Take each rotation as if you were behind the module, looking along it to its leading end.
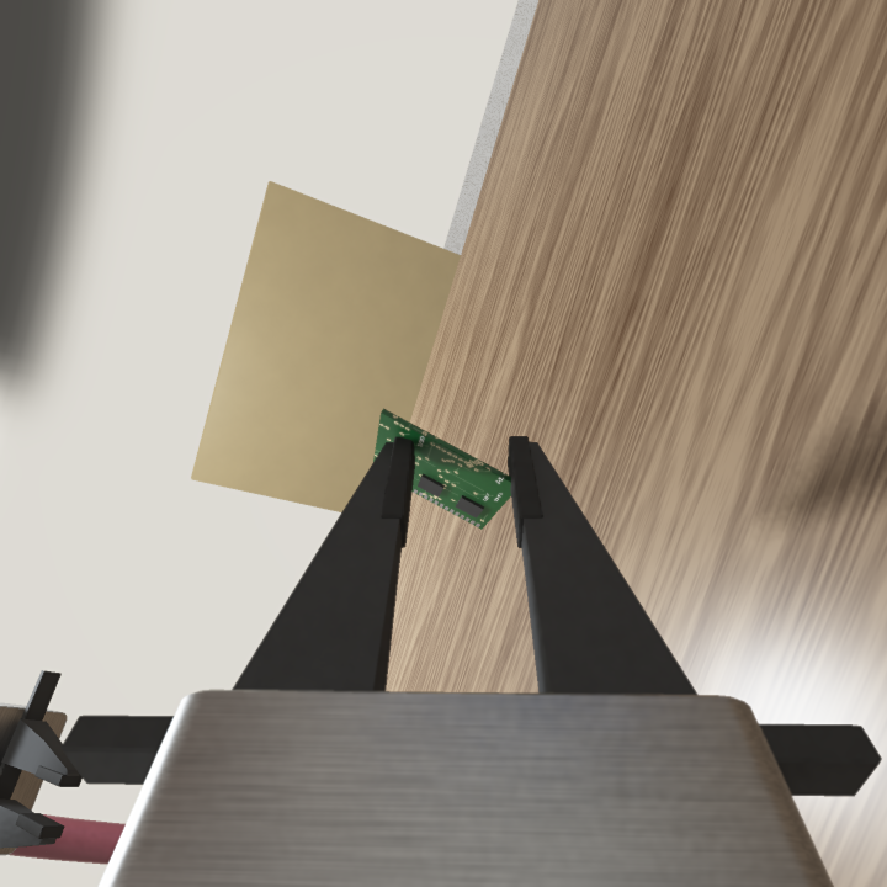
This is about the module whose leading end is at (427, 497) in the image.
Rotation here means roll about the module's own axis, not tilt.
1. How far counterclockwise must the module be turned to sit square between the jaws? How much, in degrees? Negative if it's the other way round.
26

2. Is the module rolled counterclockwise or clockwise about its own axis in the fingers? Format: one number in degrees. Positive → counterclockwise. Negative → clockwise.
-26
